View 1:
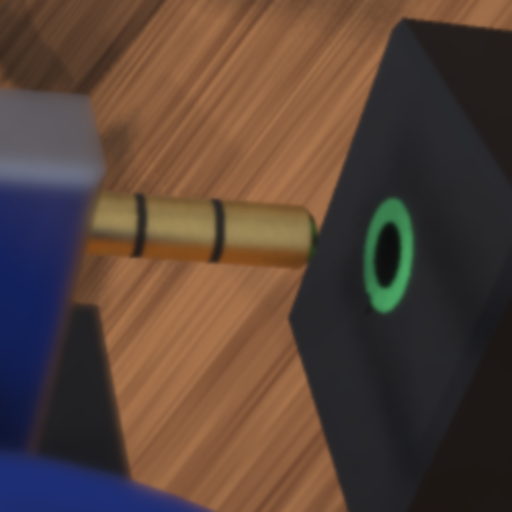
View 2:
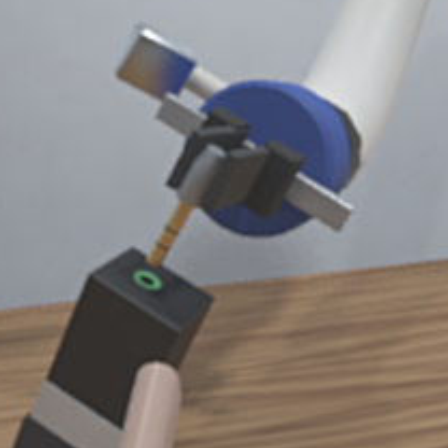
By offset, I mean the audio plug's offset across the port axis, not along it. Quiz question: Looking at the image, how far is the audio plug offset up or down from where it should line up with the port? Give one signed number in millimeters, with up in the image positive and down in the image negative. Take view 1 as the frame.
+1 mm
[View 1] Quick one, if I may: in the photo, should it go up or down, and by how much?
Down, 1 mm
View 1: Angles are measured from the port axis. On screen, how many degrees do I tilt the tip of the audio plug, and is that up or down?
3°, down
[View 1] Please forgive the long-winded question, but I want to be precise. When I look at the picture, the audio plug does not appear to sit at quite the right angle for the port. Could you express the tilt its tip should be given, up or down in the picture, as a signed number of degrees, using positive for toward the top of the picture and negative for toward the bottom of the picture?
-3°
